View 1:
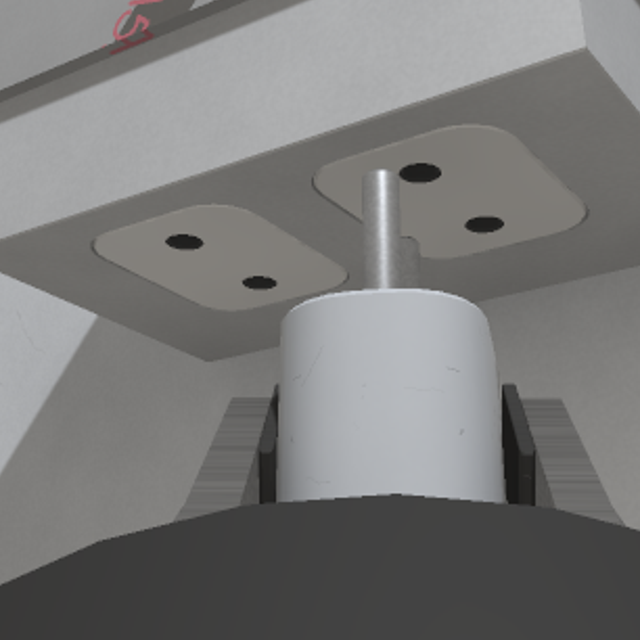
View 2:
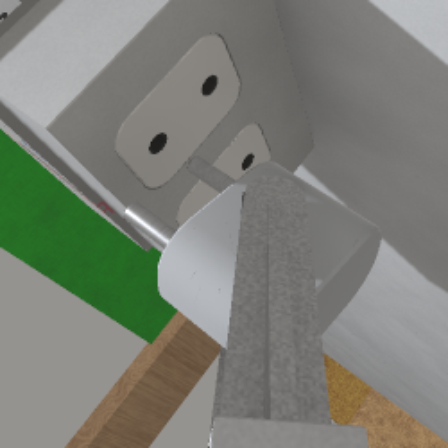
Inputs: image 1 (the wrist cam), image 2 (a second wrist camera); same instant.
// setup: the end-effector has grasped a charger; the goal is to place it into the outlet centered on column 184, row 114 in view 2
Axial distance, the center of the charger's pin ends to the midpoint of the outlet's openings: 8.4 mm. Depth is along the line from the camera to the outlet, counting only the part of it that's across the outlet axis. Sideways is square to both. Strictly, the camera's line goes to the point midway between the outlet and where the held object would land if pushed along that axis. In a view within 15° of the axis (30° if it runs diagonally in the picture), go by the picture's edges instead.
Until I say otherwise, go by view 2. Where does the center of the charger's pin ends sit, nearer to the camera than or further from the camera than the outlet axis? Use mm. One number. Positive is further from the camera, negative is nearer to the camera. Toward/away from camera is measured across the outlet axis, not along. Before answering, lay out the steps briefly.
View 2: tip at (162, 185), outlet at (184, 114)
View 1: tip at (392, 210), outlet at (453, 200)
Let g be the gap along the axis, d the offset away from view 2's camera, and s the offset downward in view 2
s ≈ 16.5 mm
In view 2 it looks 4.5 mm out along the axis: 0.83 g + 0.56 d - 0.04 s = 4.5
In view 1 it looks -7.7 mm across the axis (right is positive): -0.78 d - 0.62 s = -7.7
Solving: g = 8.4 mm, d = -3.2 mm
=> -3.2
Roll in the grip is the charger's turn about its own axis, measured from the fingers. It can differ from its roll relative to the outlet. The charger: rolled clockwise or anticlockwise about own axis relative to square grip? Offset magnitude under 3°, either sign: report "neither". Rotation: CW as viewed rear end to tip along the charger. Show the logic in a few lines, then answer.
Across its tip, its midline runs from (122, 215) to (199, 158)
Square in the fingers, that would run from (122, 209) to (198, 163)
So it's rolled about 8° anticlockwise
=> Anticlockwise
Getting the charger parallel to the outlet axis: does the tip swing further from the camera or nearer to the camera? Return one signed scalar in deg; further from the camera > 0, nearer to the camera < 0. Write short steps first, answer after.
Tip at (162, 185)
30 mm back along its center line: (264, 257)
If it were straight, that would be at (264, 257)
The difference has a component of 0.3 px further from the camera
At about 1.75 px/mm, that's 0.3 / 1.75 = 0.2 mm
Its rear end leans asin(0.2 / 30) = 0° that way
=> 0
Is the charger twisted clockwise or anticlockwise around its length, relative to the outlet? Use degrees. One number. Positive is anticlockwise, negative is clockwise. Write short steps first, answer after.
Across its tip, its midline runs from (122, 215) to (199, 158)
Matched to the outlet, that would run from (128, 225) to (195, 147)
So it's rolled about 22° clockwise
=> -22
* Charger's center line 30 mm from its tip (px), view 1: (398, 454)
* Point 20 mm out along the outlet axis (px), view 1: (462, 338)
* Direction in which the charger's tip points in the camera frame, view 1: [0.01, -0.86, 0.51]
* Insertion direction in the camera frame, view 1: [0.00, -0.86, 0.51]
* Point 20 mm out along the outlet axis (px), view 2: (247, 153)
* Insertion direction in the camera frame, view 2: [-0.78, -0.46, 0.42]
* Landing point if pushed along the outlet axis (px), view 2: (137, 167)
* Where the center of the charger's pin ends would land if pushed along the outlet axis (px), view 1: (390, 151)
